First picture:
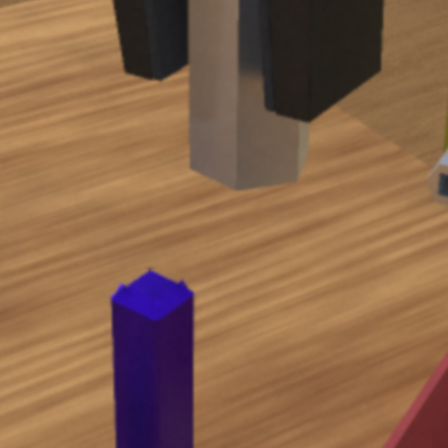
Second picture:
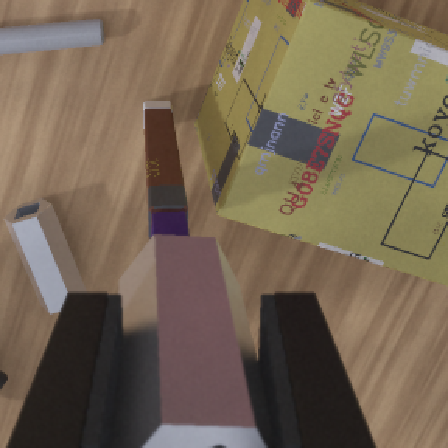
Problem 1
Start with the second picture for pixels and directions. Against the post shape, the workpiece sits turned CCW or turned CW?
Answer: CCW
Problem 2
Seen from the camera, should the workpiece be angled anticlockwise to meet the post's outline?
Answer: No
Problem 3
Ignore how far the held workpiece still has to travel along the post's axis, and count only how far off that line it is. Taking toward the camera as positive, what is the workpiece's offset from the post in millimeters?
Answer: 27 mm
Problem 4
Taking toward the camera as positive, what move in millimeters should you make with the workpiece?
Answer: -27 mm
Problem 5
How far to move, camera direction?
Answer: 27 mm away from the camera.
